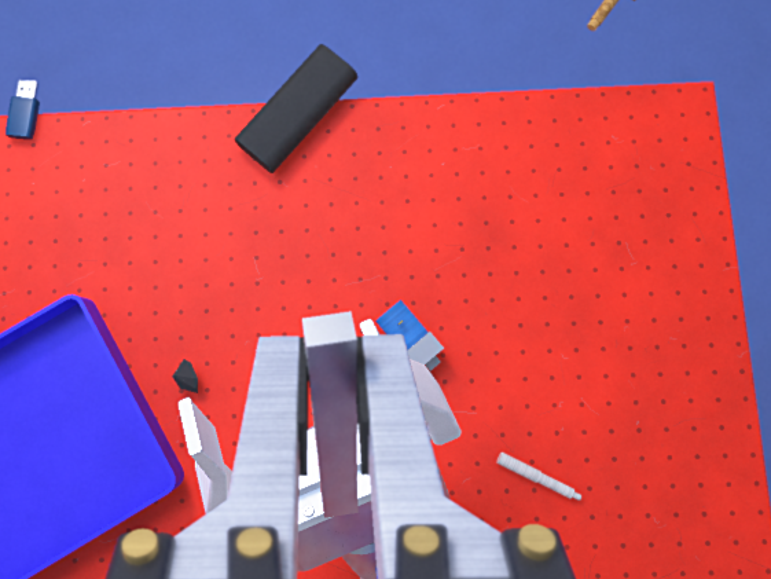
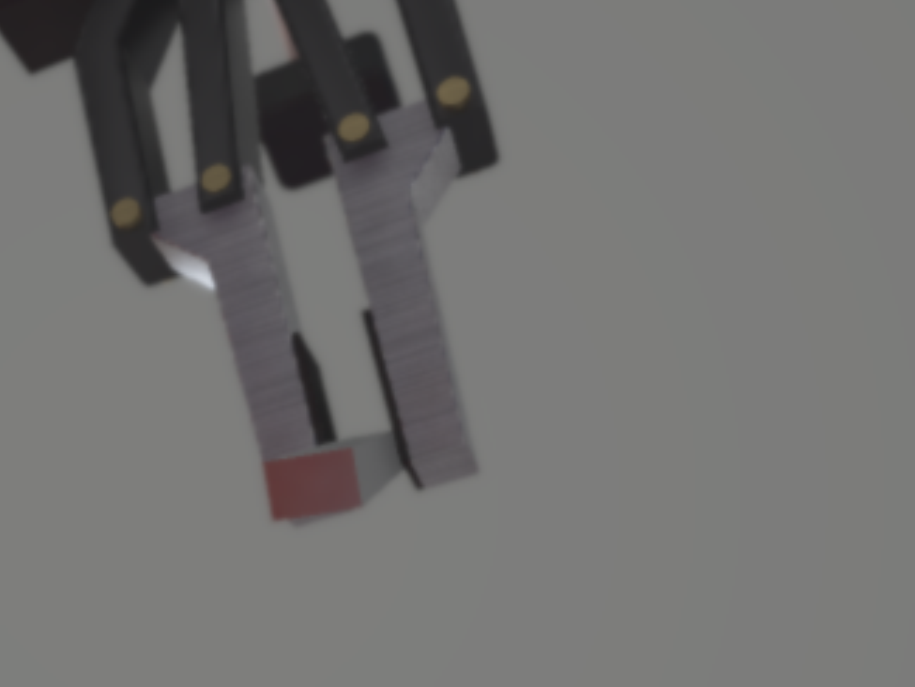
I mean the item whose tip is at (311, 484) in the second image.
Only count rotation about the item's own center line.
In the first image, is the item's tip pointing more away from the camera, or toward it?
Away
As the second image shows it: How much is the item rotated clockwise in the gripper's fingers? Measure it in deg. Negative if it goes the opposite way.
7.7
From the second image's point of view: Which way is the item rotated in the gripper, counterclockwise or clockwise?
Clockwise
